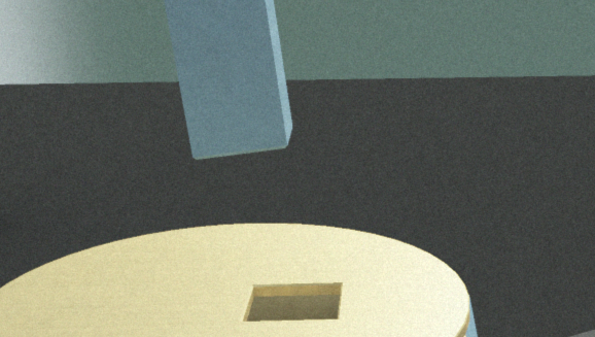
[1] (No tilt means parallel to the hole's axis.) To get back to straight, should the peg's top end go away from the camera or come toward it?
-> Toward
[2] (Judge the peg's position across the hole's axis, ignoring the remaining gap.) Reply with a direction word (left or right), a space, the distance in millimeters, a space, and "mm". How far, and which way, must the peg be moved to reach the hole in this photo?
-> right 10 mm
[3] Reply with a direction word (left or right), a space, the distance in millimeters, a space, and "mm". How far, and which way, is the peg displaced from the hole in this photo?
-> left 10 mm
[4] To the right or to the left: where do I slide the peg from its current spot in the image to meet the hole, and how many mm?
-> To the right, 10 mm
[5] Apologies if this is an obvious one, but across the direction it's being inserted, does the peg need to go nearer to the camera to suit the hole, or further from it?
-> nearer
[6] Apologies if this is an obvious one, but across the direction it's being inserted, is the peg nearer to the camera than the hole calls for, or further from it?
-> further
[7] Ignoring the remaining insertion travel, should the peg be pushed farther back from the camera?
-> No.
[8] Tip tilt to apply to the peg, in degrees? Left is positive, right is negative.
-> +5°
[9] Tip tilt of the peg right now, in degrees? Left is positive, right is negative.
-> -5°
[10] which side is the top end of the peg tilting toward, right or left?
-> left
